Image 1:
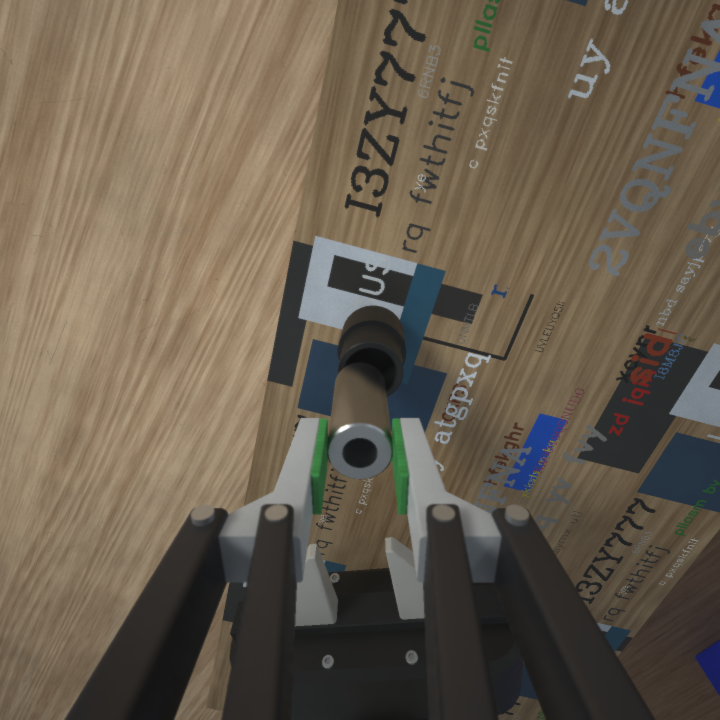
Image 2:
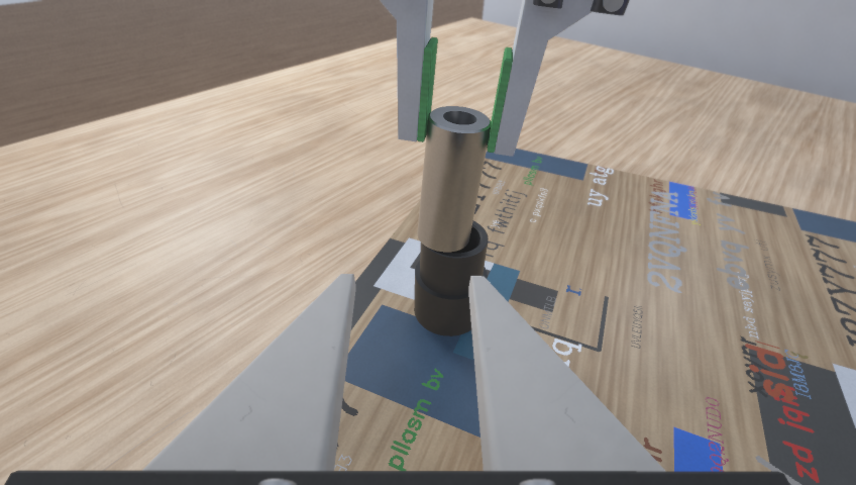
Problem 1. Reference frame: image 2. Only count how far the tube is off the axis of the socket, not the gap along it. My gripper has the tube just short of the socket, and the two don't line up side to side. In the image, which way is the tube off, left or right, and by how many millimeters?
Left, 4 mm
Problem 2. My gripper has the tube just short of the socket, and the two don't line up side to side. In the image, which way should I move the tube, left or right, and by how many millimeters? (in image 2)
Right, 4 mm
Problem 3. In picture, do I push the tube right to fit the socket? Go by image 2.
Yes
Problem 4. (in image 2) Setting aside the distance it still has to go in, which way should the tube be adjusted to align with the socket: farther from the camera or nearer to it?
Farther
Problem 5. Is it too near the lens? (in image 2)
Yes
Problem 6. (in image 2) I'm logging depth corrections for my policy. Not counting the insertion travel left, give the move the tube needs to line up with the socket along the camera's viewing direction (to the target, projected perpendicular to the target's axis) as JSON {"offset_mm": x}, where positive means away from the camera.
{"offset_mm": 4}
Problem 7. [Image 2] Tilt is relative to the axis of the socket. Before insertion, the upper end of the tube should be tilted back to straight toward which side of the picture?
Left
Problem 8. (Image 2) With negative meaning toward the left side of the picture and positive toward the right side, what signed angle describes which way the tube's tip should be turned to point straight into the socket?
+3°
